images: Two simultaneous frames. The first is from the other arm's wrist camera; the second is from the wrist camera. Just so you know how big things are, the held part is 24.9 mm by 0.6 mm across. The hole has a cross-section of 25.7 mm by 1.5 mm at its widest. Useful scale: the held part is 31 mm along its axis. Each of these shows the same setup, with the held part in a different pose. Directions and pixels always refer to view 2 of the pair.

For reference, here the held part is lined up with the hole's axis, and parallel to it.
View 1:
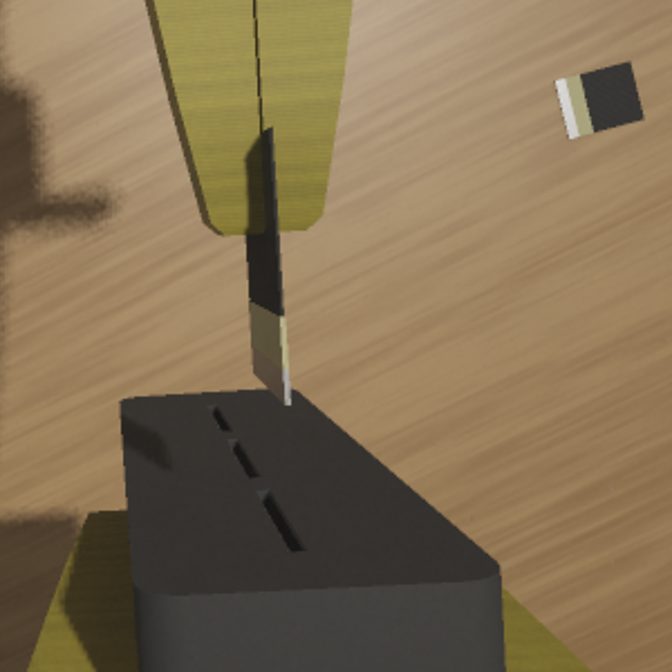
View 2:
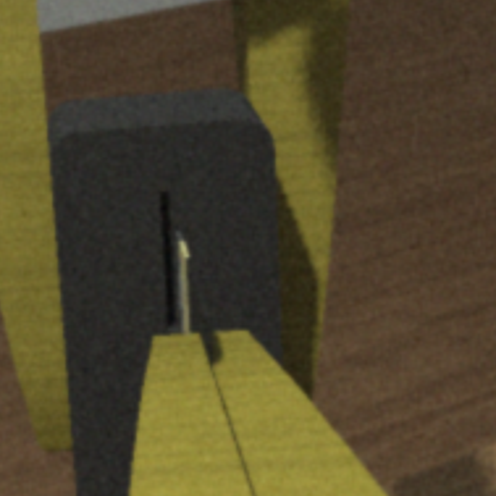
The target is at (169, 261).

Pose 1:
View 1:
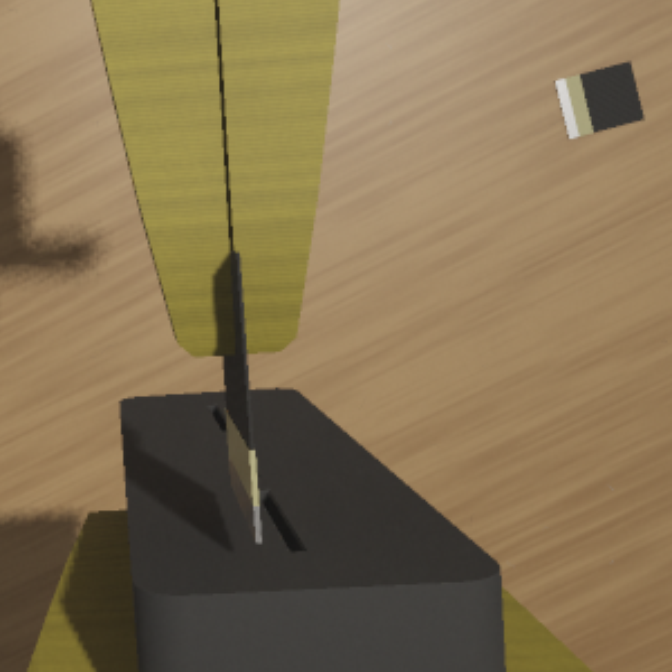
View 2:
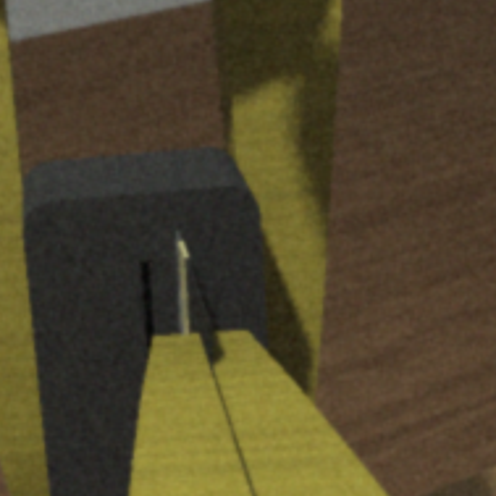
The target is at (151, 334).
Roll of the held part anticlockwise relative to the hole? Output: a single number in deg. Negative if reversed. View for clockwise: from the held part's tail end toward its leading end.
-1
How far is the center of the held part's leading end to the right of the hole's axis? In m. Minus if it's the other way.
0.0059
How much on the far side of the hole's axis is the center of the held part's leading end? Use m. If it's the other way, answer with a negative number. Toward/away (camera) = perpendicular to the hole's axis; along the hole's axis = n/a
-0.0058

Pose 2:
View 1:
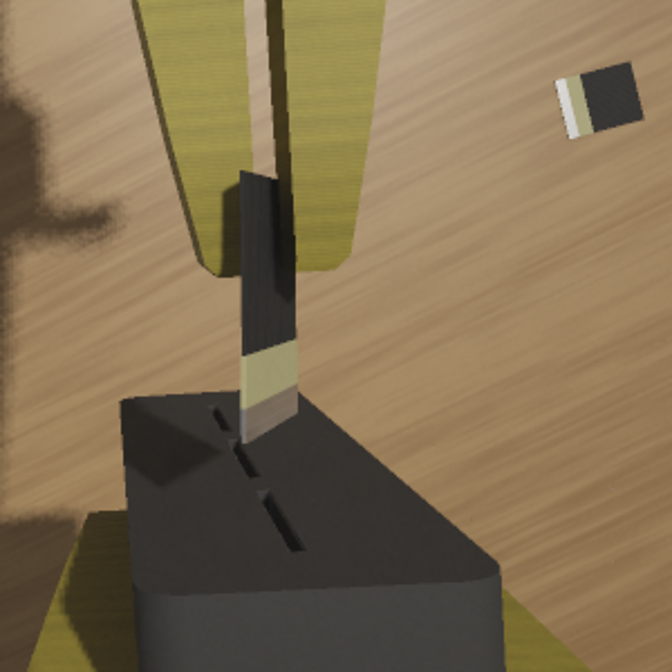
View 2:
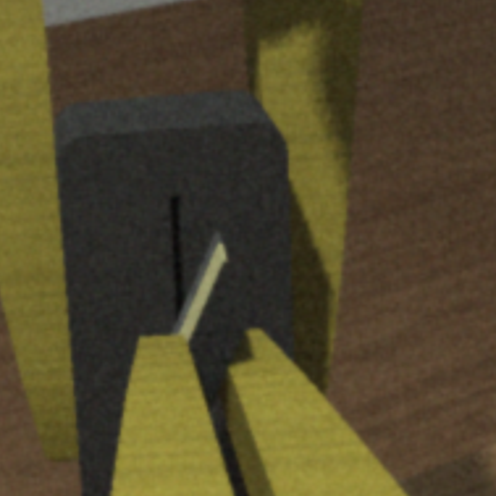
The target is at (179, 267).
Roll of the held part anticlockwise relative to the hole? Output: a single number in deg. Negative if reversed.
-24
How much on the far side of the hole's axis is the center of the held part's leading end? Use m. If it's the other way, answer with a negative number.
0.0002

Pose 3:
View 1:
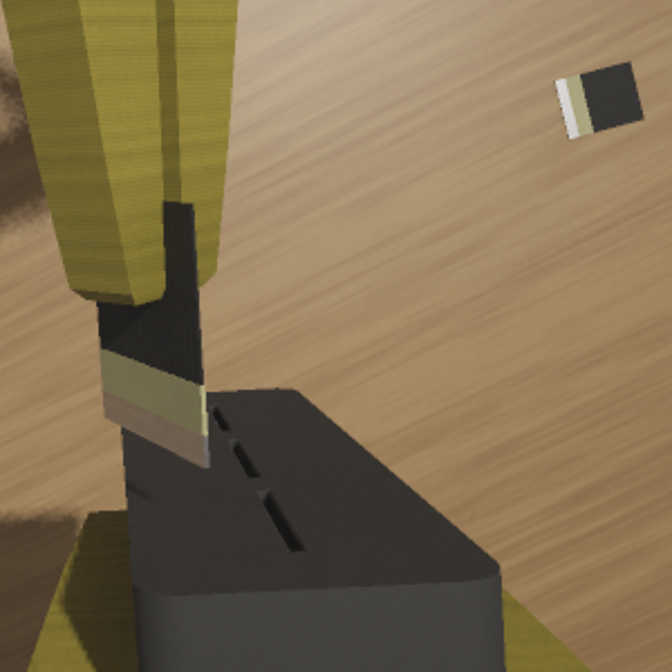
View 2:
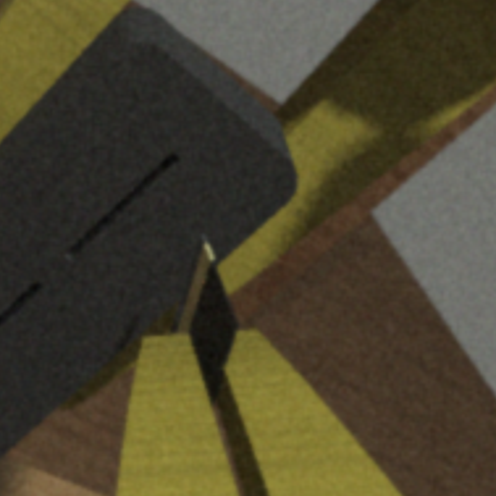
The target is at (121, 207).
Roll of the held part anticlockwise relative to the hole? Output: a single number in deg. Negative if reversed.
28
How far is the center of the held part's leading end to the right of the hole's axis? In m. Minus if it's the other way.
0.0088
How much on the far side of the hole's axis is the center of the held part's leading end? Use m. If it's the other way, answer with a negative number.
0.0123
